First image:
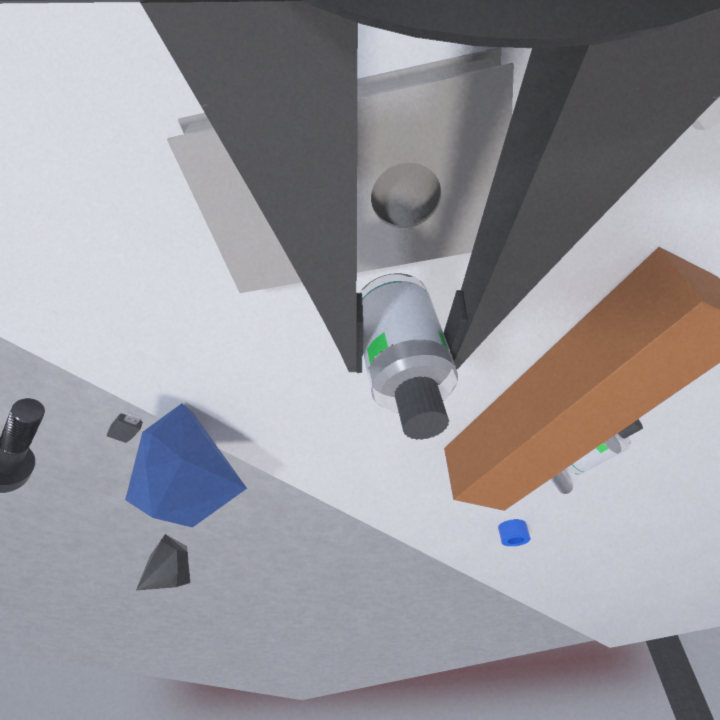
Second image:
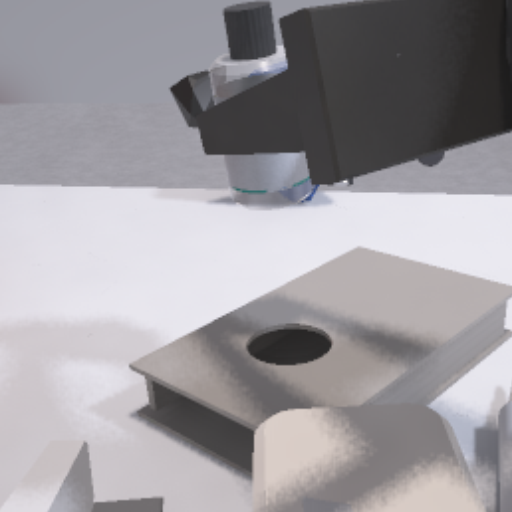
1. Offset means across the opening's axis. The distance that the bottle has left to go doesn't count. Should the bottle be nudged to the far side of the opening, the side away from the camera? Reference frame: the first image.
No
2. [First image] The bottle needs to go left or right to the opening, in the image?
Right
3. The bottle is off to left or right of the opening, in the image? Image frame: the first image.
Left
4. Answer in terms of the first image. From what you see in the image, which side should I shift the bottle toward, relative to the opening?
The right
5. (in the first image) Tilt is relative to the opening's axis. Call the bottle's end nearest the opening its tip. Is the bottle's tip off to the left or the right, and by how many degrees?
The left, 6°
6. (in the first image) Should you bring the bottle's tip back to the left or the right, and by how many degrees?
The right, 6°
